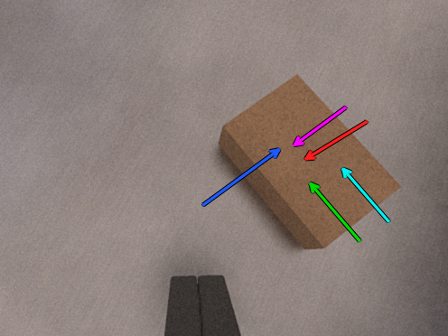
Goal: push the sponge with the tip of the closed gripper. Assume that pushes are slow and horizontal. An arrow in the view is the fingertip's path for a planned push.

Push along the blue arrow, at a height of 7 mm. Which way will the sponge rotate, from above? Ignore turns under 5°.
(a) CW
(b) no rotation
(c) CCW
a
